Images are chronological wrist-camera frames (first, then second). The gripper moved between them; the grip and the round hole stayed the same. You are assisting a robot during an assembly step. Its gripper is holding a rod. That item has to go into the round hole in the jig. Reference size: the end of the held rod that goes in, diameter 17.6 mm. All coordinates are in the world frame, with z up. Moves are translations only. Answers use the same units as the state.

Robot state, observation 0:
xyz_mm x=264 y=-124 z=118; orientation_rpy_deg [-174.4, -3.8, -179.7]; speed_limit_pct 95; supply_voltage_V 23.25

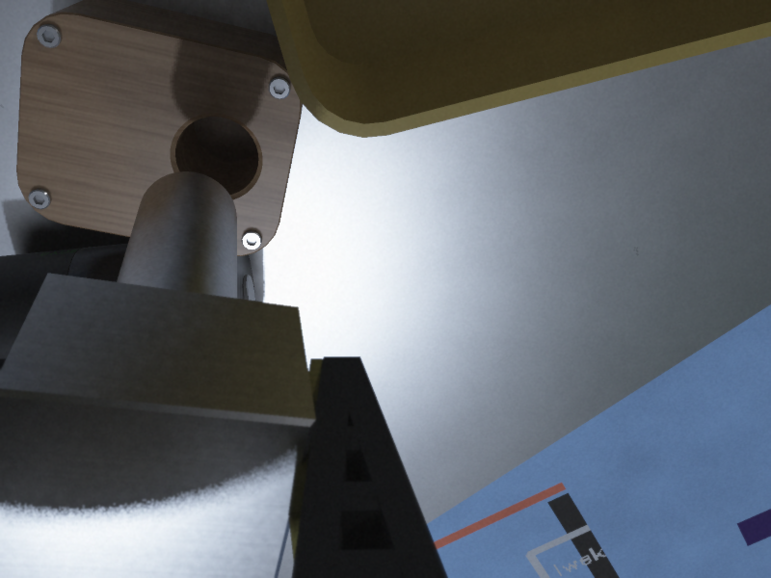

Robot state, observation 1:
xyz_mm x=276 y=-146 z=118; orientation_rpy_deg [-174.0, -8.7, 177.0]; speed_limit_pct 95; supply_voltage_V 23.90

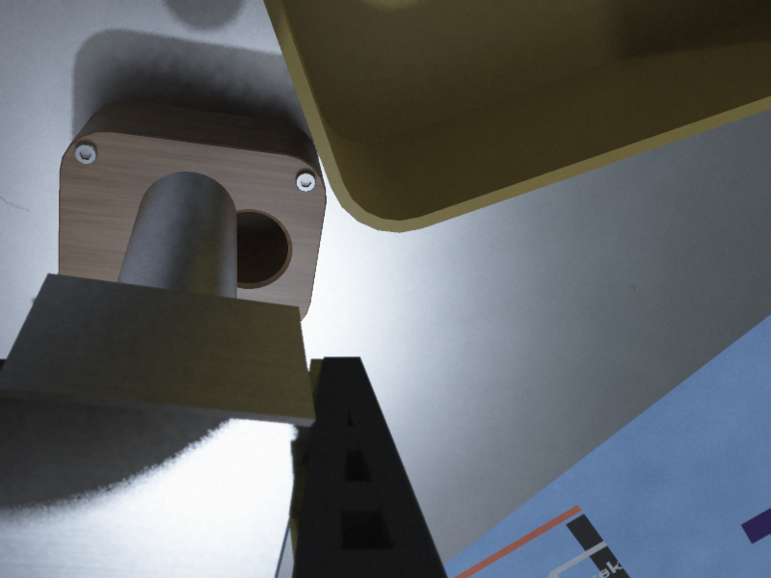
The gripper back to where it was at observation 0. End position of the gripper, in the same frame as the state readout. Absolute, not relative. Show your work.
Now at x=276 y=-146 z=118
Move by x=-12 y=22 z=0
x: 276 - 12 = 264
y: -146 + 22 = -124
z: 118 + 0 = 118
Final answer: x=264 y=-124 z=118
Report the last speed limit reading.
95%
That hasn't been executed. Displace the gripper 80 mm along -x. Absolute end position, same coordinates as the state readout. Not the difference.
x=196 y=-146 z=118
